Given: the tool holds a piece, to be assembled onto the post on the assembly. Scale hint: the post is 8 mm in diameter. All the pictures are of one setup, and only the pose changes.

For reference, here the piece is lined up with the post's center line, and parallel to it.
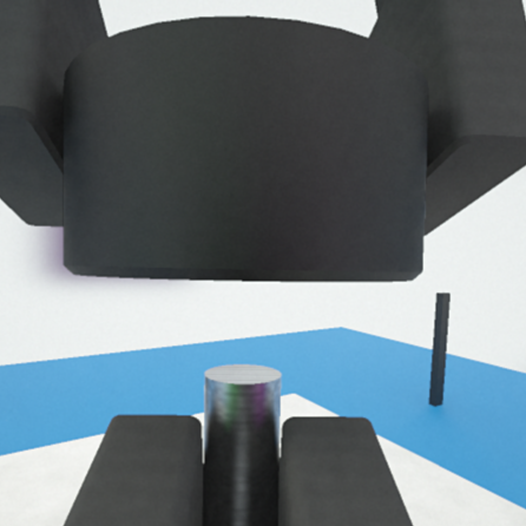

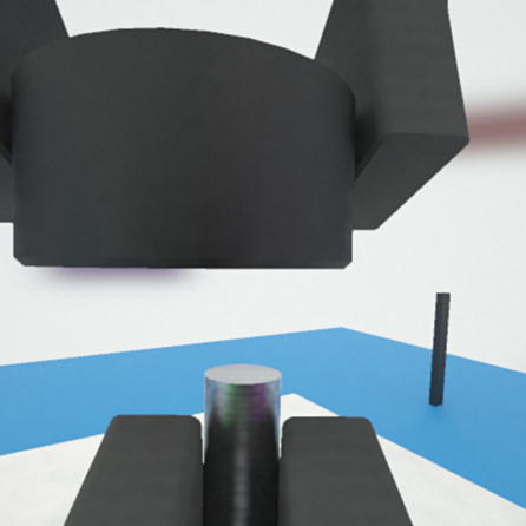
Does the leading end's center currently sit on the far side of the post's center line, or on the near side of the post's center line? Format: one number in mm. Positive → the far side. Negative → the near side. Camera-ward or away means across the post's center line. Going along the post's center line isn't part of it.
3.3

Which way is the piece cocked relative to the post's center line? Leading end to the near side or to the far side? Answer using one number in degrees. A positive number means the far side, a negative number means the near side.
0.2
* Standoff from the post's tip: 11.0 mm

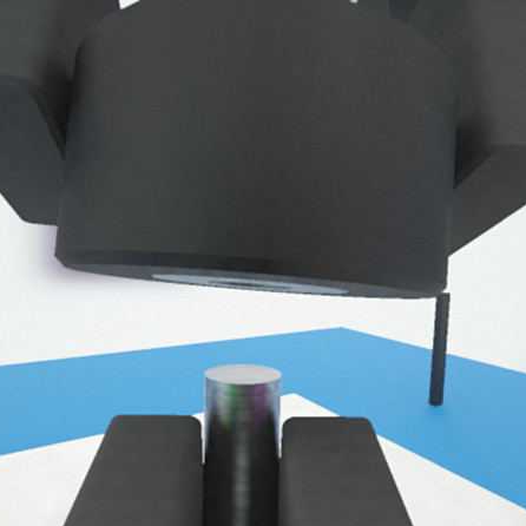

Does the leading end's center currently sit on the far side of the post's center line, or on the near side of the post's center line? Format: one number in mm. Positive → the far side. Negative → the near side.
-3.4

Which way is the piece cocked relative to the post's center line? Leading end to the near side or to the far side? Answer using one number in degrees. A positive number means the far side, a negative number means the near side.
-5.0
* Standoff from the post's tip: 9.4 mm
